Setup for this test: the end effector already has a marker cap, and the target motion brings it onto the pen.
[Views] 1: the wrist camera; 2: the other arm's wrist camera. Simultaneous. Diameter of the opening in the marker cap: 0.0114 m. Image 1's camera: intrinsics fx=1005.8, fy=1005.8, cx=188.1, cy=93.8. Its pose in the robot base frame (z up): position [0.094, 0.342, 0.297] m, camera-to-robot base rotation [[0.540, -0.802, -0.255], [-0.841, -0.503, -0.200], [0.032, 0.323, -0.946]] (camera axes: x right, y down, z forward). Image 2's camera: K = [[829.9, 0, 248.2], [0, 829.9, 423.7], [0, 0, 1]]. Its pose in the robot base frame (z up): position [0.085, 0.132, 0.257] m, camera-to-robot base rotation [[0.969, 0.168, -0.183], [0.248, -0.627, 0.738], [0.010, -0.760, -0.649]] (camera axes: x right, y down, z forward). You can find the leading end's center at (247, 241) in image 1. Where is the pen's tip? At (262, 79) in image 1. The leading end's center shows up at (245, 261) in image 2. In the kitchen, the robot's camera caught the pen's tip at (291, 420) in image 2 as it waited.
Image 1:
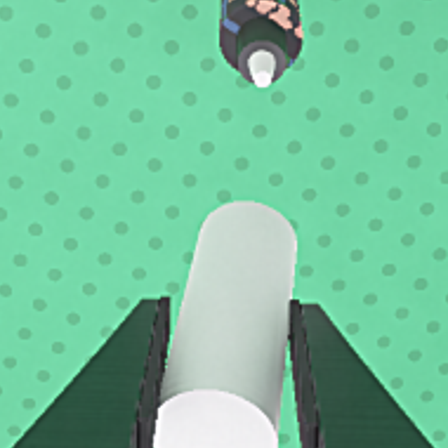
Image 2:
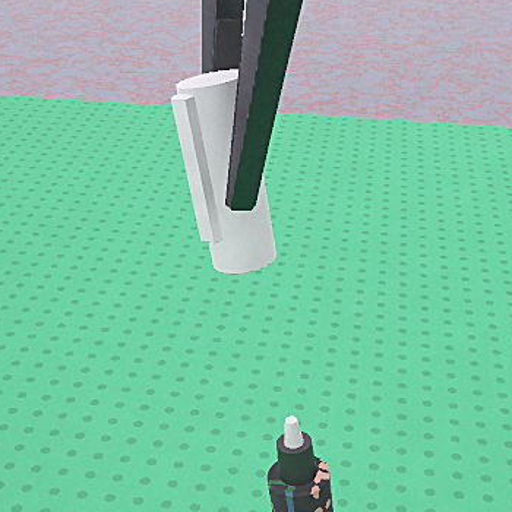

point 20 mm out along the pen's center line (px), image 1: (264, 129)
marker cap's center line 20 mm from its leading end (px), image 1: (232, 328)
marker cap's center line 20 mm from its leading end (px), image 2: (228, 174)
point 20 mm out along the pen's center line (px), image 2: (282, 356)
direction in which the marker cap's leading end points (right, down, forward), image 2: [0.17, 0.83, 0.53]
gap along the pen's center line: 46.1 mm
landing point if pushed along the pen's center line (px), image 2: (269, 419)
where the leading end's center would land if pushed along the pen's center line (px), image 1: (246, 103)

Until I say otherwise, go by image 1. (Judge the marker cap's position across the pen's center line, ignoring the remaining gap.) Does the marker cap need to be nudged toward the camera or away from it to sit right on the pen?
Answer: Toward it

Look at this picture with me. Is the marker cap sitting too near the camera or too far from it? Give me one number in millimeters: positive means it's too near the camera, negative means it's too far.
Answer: -4.9 mm

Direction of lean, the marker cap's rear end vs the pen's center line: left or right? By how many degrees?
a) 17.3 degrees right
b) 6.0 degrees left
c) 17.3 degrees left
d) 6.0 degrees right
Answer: b

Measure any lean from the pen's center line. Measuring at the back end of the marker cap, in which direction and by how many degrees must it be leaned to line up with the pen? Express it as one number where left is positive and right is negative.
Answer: -6.0°

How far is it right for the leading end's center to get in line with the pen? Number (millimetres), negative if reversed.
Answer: 3.1

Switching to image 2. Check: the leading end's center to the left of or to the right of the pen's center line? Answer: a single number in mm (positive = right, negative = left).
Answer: -5.6

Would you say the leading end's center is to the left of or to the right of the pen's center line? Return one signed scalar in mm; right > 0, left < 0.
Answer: -5.6
